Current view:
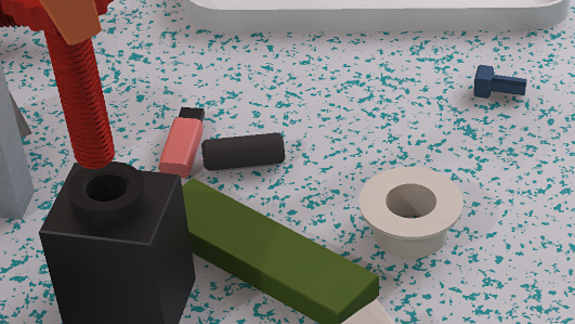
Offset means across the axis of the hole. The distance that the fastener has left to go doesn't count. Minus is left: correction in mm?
1.6 mm
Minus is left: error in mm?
-1.6 mm
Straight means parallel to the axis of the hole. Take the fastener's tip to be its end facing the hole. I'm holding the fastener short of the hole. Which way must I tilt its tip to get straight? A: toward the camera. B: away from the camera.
A
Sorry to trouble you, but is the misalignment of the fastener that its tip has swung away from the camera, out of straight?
Yes
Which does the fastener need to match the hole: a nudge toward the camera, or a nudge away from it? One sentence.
It needs a nudge away from the camera.
